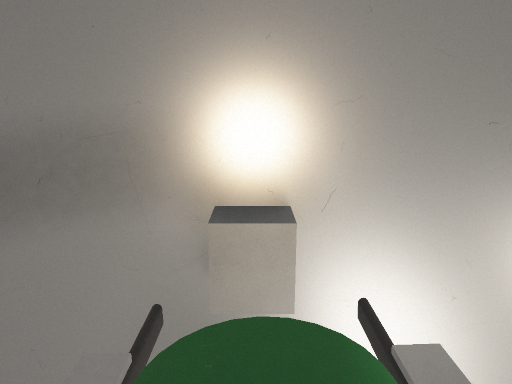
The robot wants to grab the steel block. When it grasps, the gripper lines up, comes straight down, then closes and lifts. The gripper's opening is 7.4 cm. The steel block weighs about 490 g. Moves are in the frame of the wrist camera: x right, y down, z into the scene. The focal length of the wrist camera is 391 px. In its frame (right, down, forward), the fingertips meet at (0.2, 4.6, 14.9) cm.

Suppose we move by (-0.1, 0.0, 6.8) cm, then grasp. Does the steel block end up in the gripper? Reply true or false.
true
